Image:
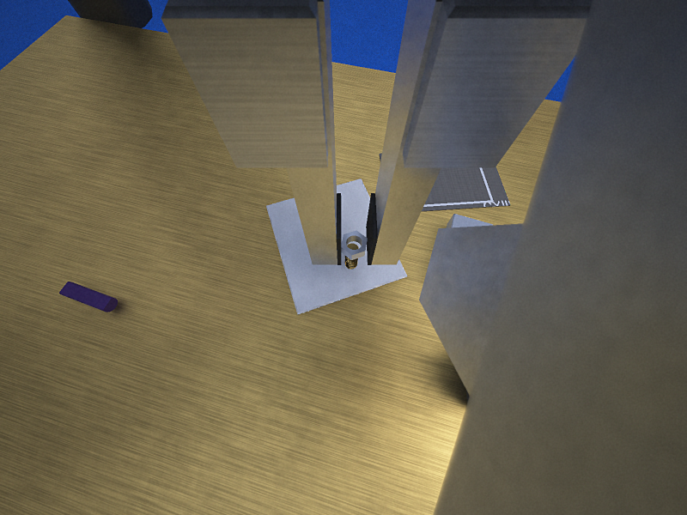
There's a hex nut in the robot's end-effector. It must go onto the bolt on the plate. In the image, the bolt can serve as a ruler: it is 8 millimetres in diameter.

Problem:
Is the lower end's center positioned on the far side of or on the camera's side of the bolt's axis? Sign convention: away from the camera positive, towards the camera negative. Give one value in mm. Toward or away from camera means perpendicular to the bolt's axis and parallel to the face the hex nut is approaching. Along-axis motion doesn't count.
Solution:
-1.4
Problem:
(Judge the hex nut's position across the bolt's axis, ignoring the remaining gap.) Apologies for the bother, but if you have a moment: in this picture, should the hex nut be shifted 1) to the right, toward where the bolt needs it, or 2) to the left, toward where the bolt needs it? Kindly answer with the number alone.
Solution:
2
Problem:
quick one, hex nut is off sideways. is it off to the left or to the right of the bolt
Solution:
to the right
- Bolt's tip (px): (352, 249)
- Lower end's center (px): (353, 248)
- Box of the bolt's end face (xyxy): [345, 243, 358, 255]
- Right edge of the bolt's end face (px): (358, 249)
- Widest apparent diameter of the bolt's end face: 14 px
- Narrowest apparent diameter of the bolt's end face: 12 px
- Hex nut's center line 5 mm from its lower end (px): (354, 244)
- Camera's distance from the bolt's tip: 15.5 cm
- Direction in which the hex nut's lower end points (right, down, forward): [0.00, 0.40, 0.92]
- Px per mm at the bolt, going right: 1.8
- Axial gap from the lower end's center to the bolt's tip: 4.3 mm
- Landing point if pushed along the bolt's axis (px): (353, 251)
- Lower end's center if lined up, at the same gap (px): (352, 245)
